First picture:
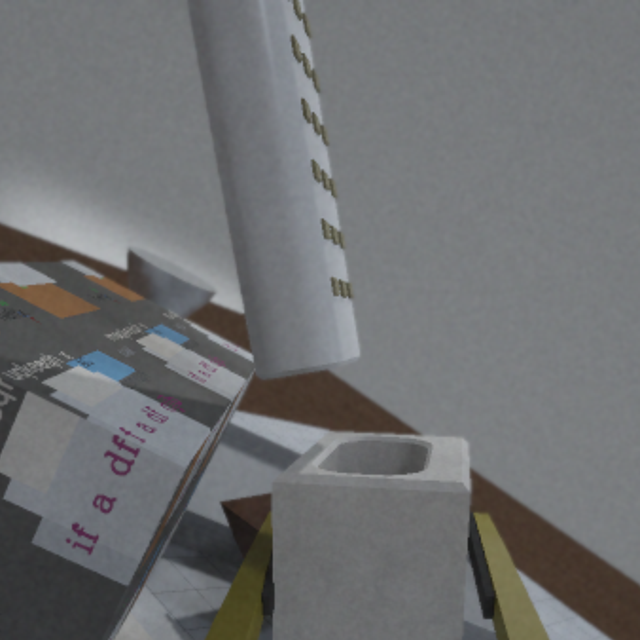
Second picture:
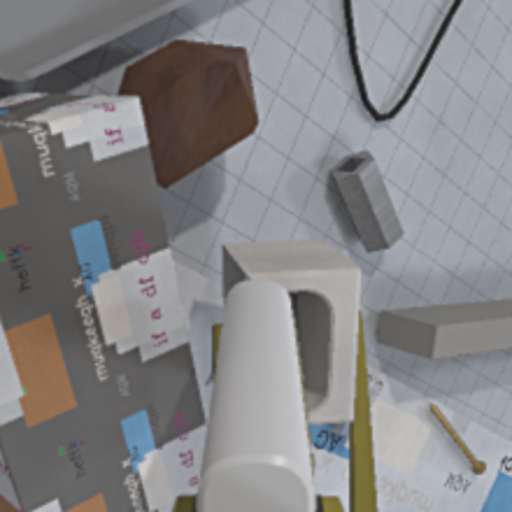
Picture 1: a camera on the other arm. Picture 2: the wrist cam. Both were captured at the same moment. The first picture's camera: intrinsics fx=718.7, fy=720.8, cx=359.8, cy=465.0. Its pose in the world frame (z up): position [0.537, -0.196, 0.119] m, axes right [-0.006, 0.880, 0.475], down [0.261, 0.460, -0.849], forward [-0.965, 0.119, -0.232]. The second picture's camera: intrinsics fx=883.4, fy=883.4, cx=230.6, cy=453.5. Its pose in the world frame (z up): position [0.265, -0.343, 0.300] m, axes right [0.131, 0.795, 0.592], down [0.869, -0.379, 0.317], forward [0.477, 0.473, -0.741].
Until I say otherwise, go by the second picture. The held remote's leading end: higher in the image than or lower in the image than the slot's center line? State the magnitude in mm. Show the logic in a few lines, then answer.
Tip at [257, 344], slot at [297, 355]
Gap along the axis ≈ 17.4 mm
Pushed straight in, it lands at [247, 328]
Its miss has a component of 29.2 px up in the image
Scale that way ≈ 2.93 px/mm
Offset = 29.2 / 2.93 = 10.0 mm
=> higher, 10.0 mm
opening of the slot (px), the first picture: [376, 452]
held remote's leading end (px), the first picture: [312, 369]
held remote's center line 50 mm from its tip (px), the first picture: [274, 147]
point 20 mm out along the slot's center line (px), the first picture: [379, 363]
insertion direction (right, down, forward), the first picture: [-0.02, 0.98, 0.21]
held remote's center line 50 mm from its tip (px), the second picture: [257, 401]
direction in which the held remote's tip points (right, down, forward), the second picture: [0.03, -0.40, 0.91]
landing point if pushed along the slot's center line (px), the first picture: [312, 441]
